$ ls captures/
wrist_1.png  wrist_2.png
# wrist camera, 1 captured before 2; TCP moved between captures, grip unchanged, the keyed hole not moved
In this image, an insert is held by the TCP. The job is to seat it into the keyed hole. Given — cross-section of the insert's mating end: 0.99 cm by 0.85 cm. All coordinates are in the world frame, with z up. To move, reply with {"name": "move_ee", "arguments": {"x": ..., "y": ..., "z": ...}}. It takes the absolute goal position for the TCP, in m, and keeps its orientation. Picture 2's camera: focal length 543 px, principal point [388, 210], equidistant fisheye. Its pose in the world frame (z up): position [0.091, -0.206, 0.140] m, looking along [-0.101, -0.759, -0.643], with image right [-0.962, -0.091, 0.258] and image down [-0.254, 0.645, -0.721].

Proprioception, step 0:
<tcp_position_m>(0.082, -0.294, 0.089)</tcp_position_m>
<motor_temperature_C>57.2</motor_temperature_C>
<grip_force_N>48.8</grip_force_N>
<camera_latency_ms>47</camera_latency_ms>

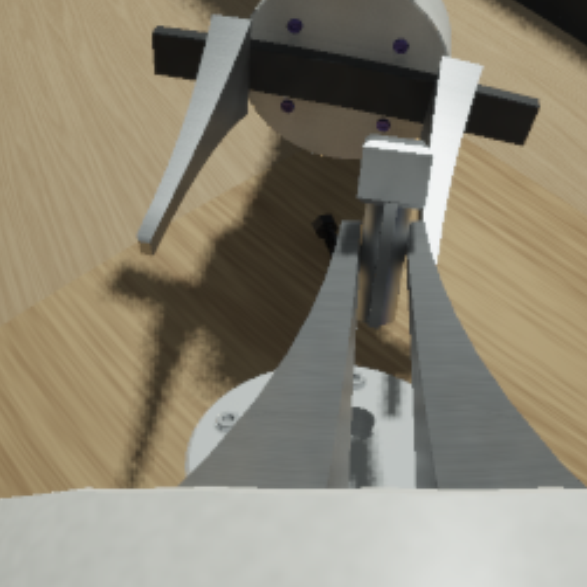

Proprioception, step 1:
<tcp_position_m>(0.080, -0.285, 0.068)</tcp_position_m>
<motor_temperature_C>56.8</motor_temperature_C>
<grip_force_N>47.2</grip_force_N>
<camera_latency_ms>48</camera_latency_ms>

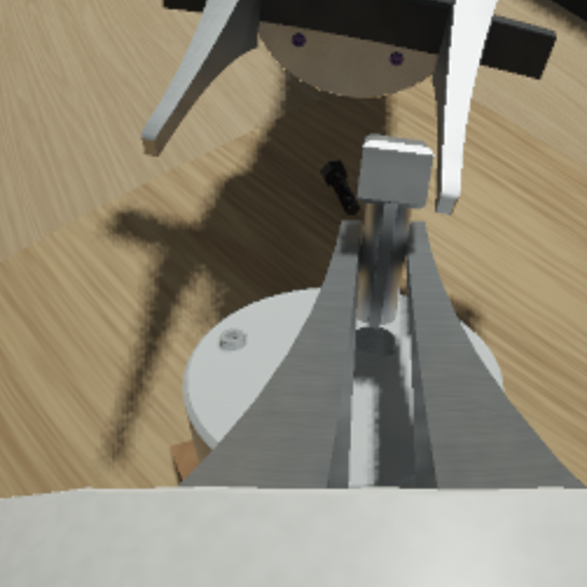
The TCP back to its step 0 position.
{"name": "move_ee", "arguments": {"x": 0.082, "y": -0.294, "z": 0.089}}
